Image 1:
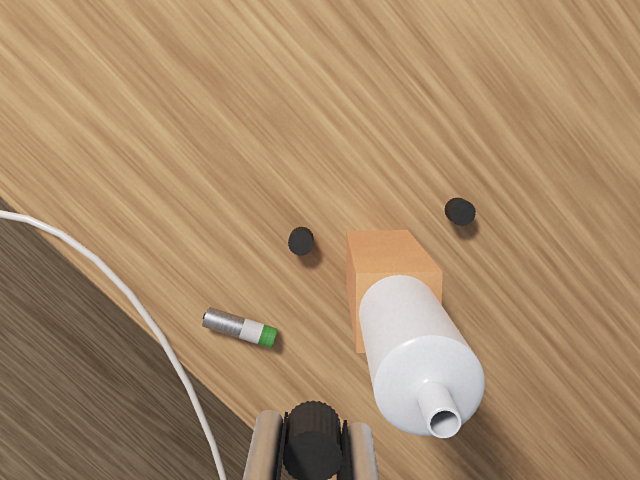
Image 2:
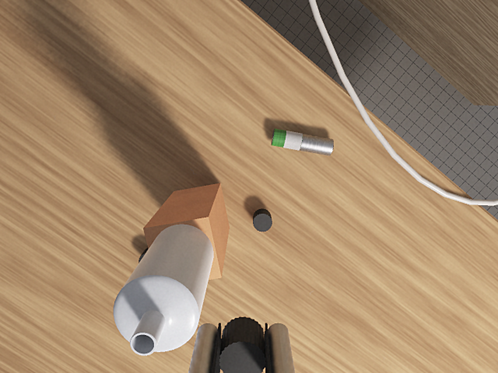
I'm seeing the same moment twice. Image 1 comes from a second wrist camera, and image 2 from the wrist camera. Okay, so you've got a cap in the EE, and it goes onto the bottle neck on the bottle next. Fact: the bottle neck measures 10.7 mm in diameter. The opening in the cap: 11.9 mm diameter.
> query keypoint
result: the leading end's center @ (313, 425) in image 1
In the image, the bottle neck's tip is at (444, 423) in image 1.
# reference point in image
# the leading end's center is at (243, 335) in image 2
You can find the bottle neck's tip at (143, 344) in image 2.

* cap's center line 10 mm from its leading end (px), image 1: (312, 445)
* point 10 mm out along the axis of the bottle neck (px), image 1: (452, 443)
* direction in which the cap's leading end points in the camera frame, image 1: [-0.01, -0.22, 0.97]
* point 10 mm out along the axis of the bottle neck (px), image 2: (136, 360)
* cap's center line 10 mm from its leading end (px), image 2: (242, 351)
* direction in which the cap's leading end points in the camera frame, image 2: [0.00, -0.24, 0.97]
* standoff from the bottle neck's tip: 2.2 mm
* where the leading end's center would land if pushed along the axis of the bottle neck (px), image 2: (243, 332)
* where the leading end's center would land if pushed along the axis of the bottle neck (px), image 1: (313, 420)
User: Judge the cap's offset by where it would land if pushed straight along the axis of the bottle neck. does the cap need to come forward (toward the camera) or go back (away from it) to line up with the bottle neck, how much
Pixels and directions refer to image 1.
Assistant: back, 8.8 mm
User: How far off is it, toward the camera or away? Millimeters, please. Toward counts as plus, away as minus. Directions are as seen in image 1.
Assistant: +8.8 mm
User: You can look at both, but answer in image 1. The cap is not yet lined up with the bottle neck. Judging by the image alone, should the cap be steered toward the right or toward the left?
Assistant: Toward the right
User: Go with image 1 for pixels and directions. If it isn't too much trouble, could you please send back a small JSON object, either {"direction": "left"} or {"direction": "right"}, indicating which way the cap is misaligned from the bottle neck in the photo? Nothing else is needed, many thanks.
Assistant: {"direction": "left"}
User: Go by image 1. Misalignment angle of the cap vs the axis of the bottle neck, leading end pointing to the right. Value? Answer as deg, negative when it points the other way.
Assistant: 0
